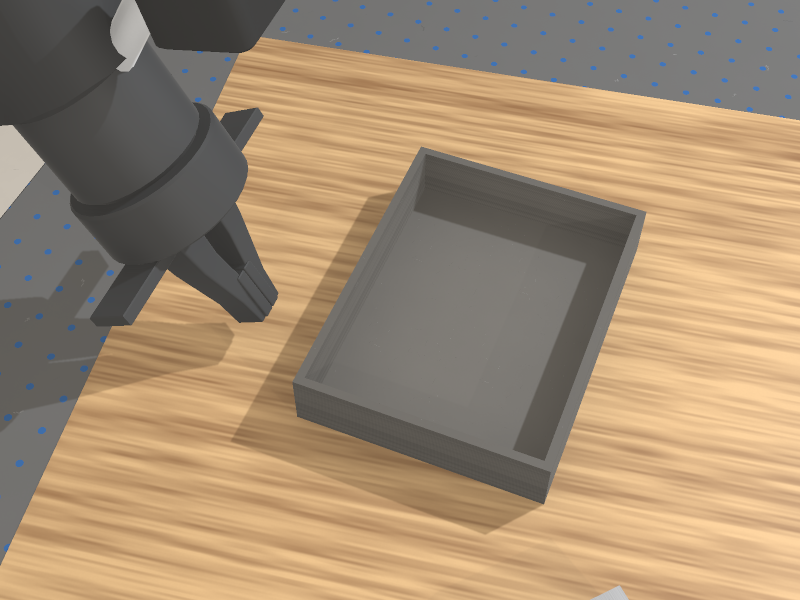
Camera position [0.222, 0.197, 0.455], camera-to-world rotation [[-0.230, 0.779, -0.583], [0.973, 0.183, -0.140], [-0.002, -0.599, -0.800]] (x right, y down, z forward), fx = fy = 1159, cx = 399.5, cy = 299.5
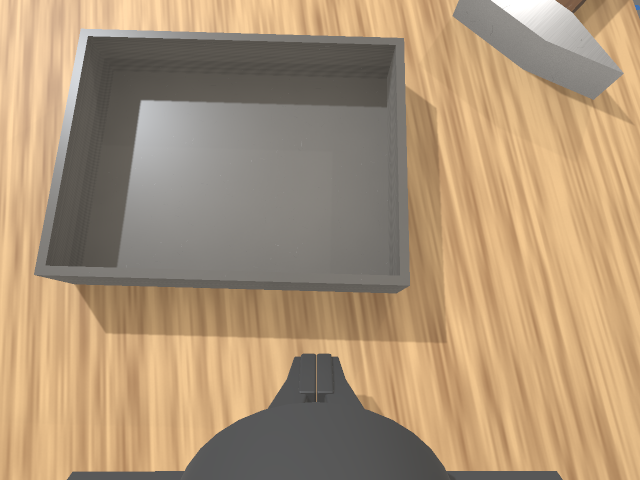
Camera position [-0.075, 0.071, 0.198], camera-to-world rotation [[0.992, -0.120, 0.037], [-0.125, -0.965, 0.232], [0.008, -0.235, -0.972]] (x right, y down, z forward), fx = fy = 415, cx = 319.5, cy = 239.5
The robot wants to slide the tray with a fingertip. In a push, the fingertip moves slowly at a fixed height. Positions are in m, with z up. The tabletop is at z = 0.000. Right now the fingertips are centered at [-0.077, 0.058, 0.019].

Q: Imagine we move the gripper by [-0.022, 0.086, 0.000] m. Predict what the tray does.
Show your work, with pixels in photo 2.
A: The push goes from [316, 373] to [246, 184].
In photo 2, it goes mostly up.
The center of mass is at [241, 166]. Projected to the push's height, it's at [237, 157].
The push's line passes through the center of mass.
Pushing up, through the center of mass, slides it with almost no turn.
Answer: It slides along with almost no turn.
